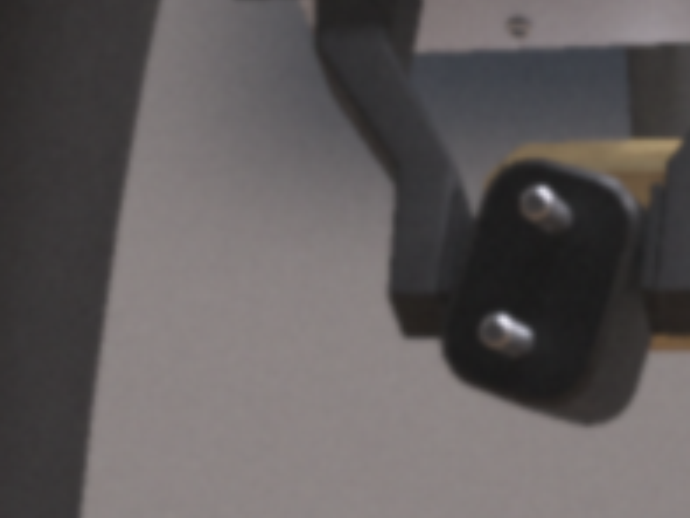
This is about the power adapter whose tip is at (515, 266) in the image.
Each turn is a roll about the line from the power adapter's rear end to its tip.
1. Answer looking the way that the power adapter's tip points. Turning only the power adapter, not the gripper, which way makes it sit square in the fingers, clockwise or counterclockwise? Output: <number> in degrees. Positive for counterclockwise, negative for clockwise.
-17

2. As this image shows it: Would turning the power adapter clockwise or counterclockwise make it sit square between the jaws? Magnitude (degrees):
Counterclockwise, 17°

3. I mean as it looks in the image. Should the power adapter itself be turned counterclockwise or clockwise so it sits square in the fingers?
Counterclockwise
